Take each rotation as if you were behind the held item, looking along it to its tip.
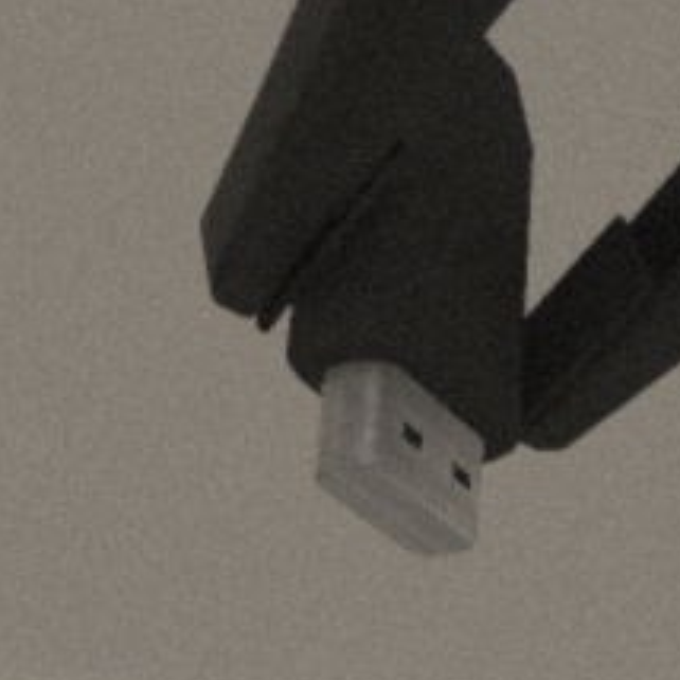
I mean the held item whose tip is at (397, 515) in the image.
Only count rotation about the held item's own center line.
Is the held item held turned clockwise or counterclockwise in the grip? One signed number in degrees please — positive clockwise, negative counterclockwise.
-22
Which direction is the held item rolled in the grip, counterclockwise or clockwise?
Counterclockwise
